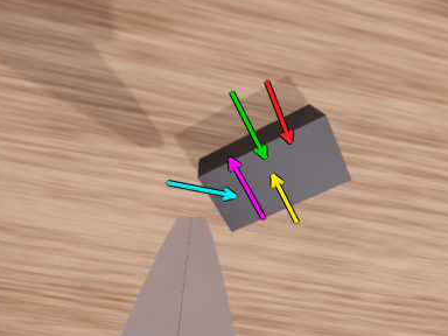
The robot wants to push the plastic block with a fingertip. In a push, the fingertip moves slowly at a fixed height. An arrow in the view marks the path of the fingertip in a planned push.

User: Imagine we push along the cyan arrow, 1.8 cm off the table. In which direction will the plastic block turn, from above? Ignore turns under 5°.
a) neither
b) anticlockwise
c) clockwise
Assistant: b
